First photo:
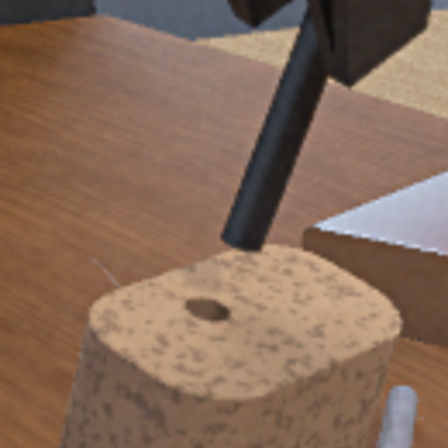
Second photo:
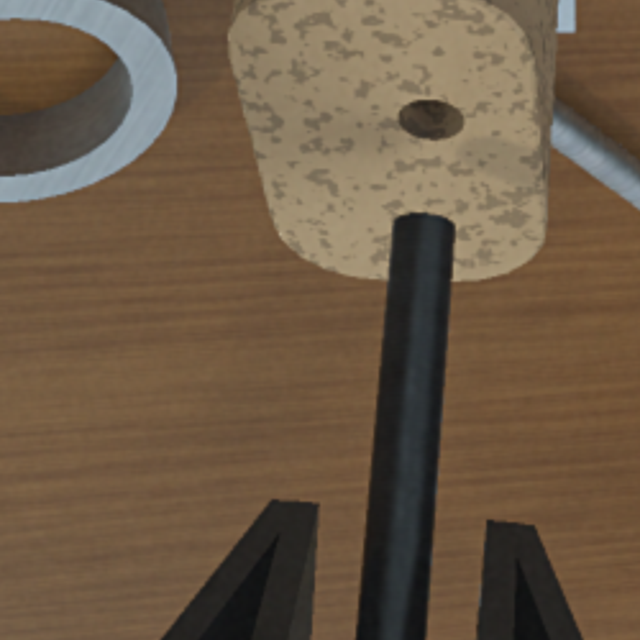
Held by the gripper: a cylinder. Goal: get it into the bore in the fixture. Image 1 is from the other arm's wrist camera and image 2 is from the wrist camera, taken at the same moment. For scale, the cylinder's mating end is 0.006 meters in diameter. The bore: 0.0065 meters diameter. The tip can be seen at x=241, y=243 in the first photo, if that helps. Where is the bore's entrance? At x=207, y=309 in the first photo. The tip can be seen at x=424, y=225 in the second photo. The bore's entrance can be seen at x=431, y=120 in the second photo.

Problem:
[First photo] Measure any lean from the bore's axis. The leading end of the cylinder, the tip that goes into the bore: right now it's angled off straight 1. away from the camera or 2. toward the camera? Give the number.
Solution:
2

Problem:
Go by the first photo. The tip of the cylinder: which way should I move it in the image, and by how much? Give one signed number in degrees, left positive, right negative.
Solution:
-6.1°

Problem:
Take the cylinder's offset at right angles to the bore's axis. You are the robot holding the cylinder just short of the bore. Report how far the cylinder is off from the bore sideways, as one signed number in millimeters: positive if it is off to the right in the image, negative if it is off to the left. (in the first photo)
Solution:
+2 mm

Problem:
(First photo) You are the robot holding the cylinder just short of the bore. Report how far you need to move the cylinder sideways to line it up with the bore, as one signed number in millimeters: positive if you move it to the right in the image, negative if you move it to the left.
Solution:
-2 mm

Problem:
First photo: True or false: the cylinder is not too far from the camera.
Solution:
False

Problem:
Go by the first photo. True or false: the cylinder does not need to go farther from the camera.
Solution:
True
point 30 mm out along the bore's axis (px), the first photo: x=256, y=116
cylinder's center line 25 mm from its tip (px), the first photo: x=304, y=77
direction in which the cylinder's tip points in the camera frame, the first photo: [-0.33, 0.88, 0.33]
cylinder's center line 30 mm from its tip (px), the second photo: x=398, y=544
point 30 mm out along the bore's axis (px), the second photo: x=402, y=397
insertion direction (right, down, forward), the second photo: [0.08, -0.76, 0.65]
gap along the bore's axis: 10 mm
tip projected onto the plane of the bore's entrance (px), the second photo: x=432, y=143
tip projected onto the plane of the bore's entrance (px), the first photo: x=225, y=303
